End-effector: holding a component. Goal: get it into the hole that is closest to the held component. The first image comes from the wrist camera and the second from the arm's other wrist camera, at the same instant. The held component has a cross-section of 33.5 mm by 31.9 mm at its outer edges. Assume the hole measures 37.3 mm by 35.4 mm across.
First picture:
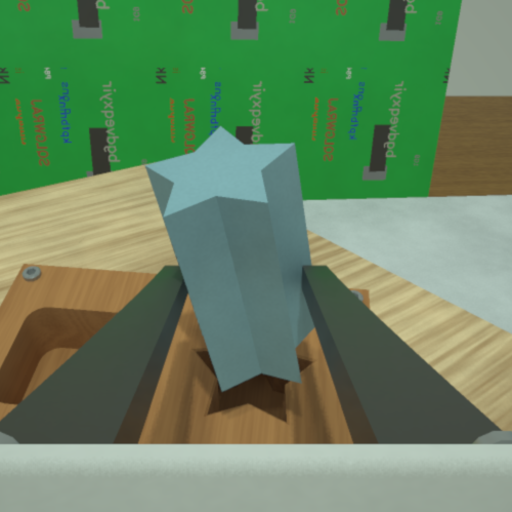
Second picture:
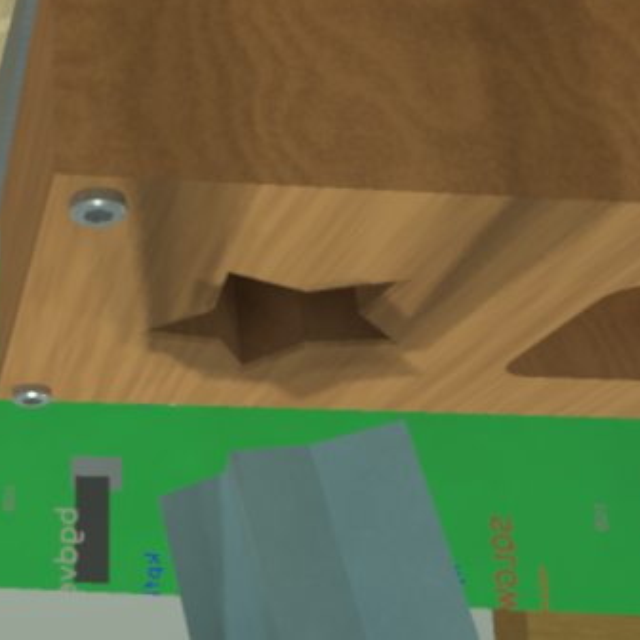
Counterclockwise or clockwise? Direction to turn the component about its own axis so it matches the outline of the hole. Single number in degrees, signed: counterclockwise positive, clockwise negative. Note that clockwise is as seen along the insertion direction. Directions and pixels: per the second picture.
-6
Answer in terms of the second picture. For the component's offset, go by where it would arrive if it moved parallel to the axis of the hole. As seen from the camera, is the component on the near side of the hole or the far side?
near
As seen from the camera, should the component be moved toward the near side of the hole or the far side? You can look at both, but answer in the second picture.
far
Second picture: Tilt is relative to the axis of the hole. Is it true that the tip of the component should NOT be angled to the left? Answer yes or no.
yes
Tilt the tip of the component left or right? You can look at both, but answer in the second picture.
Right
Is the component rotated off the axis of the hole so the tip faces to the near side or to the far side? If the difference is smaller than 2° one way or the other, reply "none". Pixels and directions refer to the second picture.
near side
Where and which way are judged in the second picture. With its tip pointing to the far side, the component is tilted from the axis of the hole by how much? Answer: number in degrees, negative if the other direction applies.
-3
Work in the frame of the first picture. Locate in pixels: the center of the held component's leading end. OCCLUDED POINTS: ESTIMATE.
(260, 343)
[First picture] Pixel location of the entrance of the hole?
(252, 371)
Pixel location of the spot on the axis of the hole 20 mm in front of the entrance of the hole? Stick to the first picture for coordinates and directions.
(252, 329)
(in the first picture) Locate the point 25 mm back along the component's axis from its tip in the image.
(245, 279)
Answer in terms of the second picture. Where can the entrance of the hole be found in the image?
(280, 323)
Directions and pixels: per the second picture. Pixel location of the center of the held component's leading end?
(292, 464)
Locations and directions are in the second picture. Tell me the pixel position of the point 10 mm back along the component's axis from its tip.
(316, 547)
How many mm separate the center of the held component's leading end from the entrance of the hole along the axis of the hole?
21.0 mm
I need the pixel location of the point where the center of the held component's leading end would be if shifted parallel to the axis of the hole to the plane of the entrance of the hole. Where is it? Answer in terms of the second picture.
(272, 307)
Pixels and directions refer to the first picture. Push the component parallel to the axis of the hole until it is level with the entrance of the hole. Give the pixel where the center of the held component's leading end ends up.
(259, 388)
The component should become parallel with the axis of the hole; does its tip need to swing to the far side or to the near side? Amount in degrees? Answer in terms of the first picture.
1° to the far side
